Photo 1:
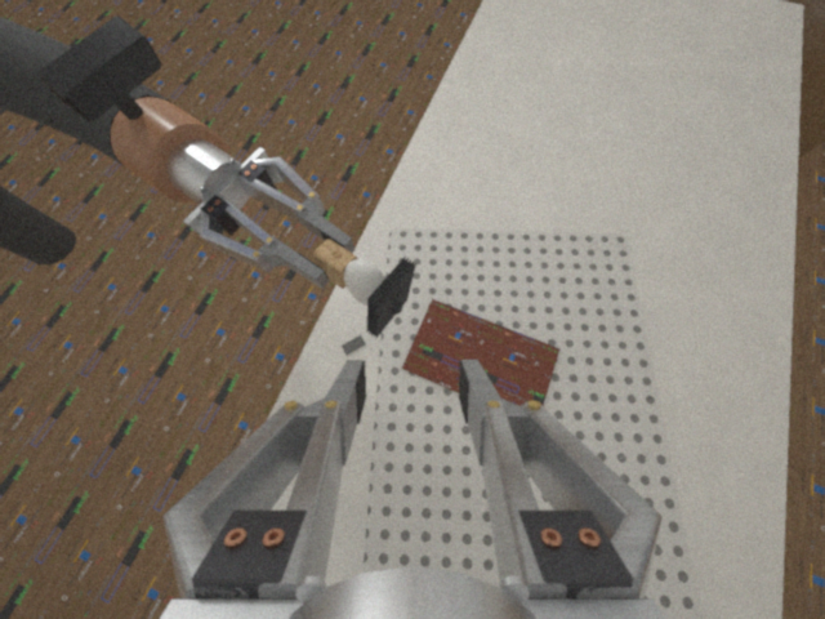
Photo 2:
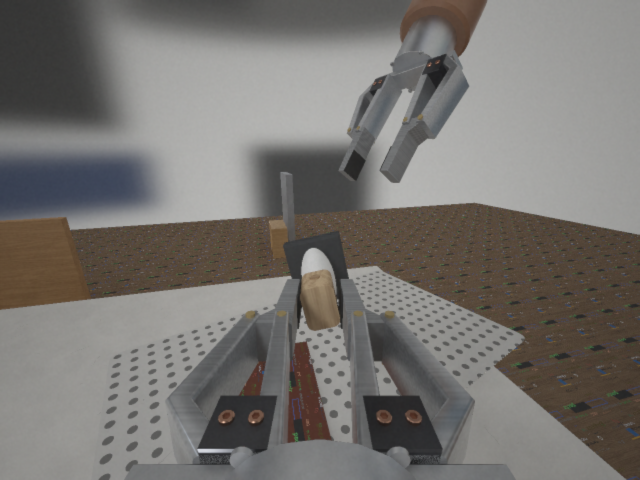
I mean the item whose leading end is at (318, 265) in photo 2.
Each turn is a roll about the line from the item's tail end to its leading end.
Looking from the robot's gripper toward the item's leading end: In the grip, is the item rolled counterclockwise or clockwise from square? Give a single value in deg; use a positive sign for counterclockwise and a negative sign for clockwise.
13
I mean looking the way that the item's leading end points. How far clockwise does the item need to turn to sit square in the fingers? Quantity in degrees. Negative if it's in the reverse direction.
13
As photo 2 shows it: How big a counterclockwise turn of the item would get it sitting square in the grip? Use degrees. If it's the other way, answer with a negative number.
-13
